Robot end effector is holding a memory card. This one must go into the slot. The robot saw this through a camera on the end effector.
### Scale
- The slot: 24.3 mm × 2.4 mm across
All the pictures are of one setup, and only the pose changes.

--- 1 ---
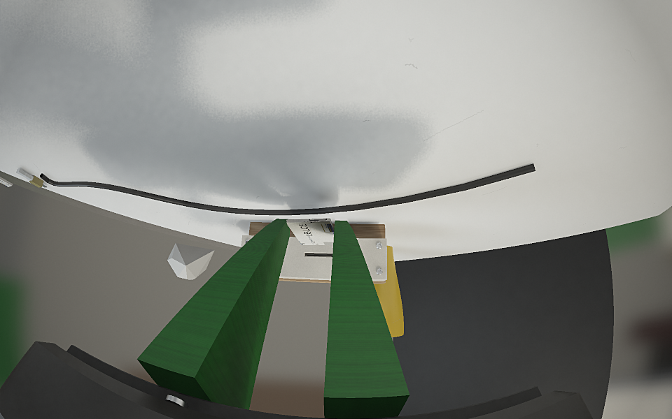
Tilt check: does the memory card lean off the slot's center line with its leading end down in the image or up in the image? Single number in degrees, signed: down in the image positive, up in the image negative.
10.4
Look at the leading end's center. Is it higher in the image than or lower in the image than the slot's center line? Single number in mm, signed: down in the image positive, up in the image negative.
-4
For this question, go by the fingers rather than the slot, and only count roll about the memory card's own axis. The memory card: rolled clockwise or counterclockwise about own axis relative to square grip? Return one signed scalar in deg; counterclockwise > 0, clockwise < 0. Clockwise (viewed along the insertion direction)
-1.2
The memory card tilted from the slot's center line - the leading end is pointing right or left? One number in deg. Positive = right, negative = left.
6.5
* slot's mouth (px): (321, 254)

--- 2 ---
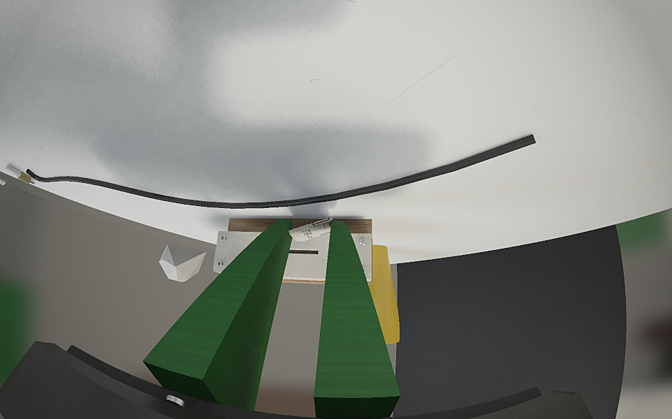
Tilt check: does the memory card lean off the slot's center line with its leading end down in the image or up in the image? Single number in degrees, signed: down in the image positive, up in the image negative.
-5.4
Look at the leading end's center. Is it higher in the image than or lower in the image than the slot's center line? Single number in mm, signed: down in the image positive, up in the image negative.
-10
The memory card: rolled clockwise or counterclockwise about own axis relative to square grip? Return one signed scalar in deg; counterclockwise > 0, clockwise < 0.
20.0
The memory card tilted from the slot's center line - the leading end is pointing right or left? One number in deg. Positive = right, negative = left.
-4.4
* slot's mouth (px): (299, 251)

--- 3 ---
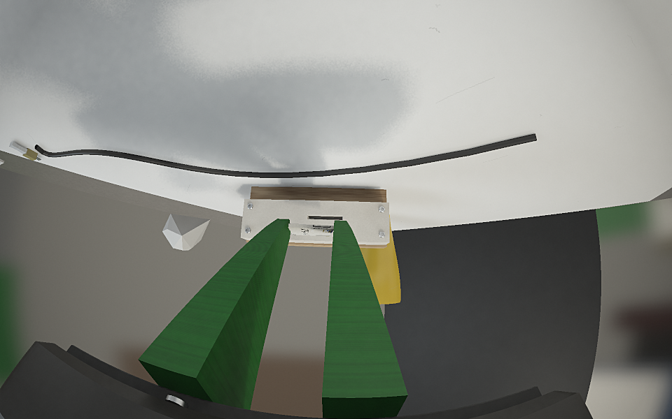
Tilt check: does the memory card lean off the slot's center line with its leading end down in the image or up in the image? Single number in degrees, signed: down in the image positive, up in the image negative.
-1.4
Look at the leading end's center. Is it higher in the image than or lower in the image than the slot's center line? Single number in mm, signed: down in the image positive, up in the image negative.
14
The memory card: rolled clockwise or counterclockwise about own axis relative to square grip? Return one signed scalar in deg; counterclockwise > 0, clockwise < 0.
-0.1
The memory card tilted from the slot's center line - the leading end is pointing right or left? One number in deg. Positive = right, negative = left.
-5.7
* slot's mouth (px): (325, 217)
